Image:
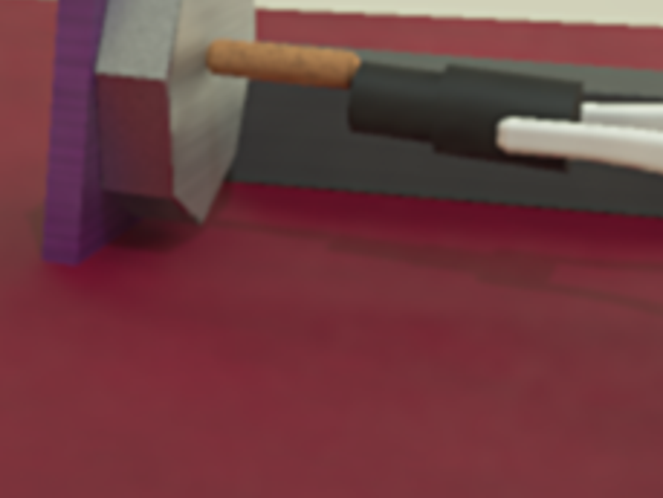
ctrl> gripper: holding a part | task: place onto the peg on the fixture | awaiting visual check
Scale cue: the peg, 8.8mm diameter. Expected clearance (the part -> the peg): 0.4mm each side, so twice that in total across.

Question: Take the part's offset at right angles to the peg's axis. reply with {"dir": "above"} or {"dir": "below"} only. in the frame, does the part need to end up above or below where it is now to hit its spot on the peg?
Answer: {"dir": "above"}
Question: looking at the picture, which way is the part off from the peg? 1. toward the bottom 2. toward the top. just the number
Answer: 1
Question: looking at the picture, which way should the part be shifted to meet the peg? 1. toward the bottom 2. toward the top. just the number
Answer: 2
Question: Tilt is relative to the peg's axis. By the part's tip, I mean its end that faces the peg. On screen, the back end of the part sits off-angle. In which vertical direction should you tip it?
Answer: Up
